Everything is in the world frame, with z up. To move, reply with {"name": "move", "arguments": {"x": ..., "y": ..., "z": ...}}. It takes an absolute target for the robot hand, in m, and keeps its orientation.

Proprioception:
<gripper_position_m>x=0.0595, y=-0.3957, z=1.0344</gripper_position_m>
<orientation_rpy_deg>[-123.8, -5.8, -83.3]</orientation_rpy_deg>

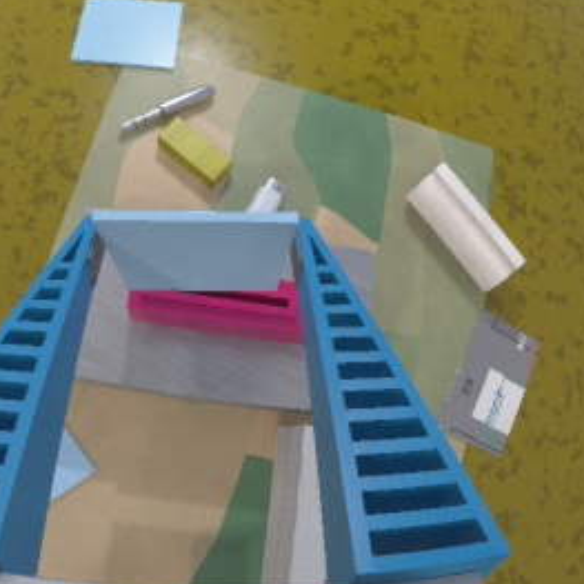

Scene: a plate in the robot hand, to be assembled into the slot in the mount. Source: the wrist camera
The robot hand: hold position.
{"name": "move", "arguments": {"x": 0.0595, "y": -0.3957, "z": 1.0344}}

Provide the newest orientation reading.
[-123.8, -5.8, -83.3]
